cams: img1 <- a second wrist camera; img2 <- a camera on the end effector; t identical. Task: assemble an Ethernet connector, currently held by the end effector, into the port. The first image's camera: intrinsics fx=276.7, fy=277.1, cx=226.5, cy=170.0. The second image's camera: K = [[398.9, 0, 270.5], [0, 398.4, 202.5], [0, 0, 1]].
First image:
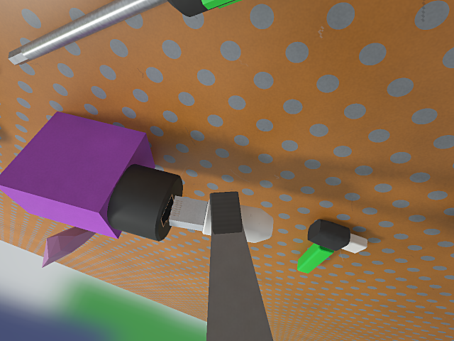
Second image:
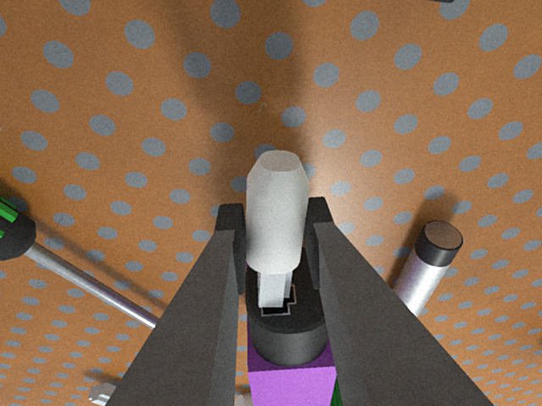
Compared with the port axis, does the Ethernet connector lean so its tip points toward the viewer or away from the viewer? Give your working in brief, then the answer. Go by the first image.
If it were straight, the Ethernet connector would be seen about 75° from end-on
It's seen about 83° from end-on
Its tail end leans 83 - 75 = 8° away from the viewer, so its tip points toward the viewer
=> Toward

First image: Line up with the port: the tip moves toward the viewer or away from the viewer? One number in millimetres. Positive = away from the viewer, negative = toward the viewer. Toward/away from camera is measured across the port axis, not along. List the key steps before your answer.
The first image: tip at [172, 210], port at [167, 210]
The second image: tip at [269, 291], port at [274, 295]
Let g be the gap along the axis, d the offset away from the first image's camera, and s the offset downward in the first image
s ≈ -0.5 mm
In the first image it looks 1.8 mm out along the axis: 0.96 g + 0.27 d = 1.8
In the second image it looks -1.4 mm across the axis (right is positive): 0.91 d + 0.41 s = -1.4
Solving: g = 2.2 mm, d = -1.3 mm
=> 1.3

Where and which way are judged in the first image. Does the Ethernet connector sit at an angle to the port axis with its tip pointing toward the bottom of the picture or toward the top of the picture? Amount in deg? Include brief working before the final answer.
Tip at [172, 210]
30 mm back along its center line: [238, 222]
If it were straight, that would be at [237, 228]
The difference has a component of 6.3 px toward the top of the picture
At about 2.31 px/mm, that's 6.3 / 2.31 = 2.7 mm
Its tail end leans asin(2.7 / 30) = 5° that way, so its tip points toward the bottom of the picture
=> 5° down
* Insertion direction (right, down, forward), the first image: [-0.96, -0.24, 0.11]
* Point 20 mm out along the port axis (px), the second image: [272, 254]
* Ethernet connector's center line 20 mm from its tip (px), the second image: [273, 241]
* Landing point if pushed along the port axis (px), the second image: [269, 295]
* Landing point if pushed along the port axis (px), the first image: [167, 209]
